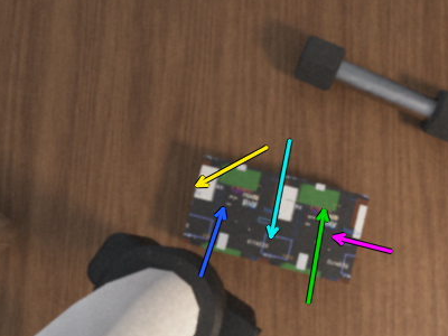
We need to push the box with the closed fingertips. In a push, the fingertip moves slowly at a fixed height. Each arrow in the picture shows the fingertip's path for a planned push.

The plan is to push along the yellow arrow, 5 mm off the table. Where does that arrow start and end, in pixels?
From [266, 147] to [197, 185]

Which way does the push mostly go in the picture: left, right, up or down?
left

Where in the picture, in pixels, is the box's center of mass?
[274, 220]

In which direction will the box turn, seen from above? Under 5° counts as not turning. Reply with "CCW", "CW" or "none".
CCW
